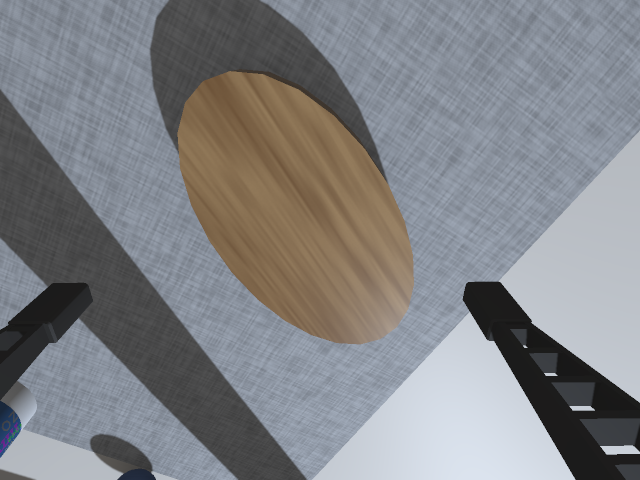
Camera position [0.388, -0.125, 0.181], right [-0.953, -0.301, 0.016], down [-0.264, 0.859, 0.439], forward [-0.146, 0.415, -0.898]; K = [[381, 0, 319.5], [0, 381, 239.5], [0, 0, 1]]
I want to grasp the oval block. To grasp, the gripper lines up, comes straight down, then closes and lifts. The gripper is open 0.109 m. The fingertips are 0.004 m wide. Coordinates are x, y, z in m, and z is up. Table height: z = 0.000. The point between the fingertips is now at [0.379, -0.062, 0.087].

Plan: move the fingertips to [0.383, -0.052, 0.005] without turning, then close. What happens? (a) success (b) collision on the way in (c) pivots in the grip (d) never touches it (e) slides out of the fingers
b

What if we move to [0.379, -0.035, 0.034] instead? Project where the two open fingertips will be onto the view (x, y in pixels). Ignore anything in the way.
[150, 274] and [394, 273]

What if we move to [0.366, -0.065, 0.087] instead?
[140, 296] and [508, 295]
